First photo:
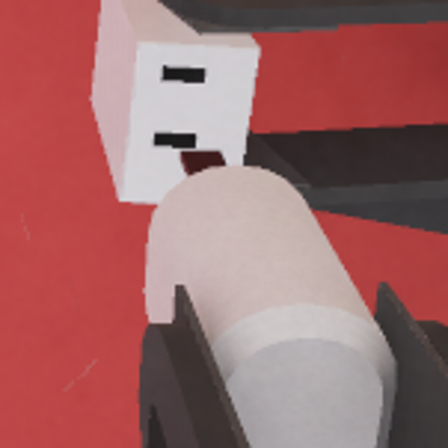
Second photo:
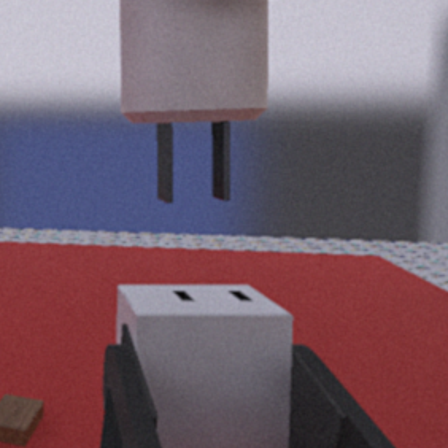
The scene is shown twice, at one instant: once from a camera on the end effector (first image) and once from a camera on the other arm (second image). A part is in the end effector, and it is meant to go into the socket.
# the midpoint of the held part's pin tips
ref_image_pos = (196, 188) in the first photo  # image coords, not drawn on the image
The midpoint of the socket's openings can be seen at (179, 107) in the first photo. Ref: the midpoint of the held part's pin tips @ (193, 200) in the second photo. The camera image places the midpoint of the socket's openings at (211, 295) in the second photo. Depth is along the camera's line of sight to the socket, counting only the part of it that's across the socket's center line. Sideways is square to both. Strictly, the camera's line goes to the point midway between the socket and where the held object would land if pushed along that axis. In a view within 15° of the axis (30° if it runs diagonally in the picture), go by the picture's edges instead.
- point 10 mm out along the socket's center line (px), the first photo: (190, 133)
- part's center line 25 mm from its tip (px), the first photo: (235, 284)
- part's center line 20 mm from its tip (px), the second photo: (192, 110)
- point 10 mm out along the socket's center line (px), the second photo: (212, 251)
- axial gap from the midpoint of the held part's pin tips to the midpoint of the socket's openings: 0.0213 m
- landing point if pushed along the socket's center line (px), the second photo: (191, 294)
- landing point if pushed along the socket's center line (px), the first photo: (170, 129)
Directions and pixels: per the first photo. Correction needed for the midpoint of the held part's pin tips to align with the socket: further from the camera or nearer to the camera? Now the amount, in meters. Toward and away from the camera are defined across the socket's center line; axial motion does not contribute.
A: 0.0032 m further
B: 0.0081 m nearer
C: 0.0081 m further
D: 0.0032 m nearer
D
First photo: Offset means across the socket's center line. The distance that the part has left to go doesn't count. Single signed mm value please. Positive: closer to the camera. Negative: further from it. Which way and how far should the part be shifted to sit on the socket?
3.2
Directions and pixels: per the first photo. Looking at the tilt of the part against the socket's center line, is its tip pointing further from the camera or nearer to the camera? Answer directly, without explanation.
nearer
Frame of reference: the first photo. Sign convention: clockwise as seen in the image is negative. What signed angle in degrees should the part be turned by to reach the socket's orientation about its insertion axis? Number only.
-3
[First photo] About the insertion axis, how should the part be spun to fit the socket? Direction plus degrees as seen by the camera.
CW 3°
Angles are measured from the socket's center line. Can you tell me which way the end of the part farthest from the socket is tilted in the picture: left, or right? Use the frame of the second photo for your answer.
Left
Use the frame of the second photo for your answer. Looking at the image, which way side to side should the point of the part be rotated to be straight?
Left
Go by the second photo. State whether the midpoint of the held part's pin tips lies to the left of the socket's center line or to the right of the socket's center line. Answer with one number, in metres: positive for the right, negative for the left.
-0.0043
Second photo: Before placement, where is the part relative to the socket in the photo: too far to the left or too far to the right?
It's too far to the left.
